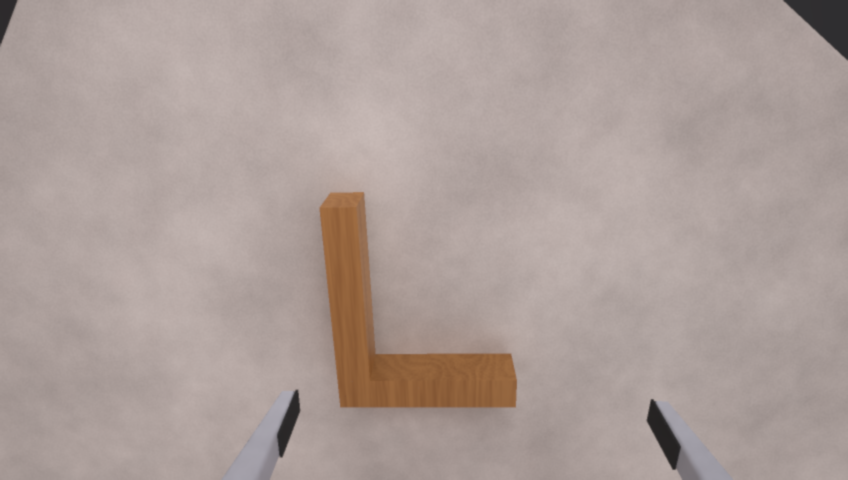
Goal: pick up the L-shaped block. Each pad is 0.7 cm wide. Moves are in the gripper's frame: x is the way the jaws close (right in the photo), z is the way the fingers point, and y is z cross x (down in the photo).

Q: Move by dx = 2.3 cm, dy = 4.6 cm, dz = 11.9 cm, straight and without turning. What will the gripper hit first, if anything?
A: The table
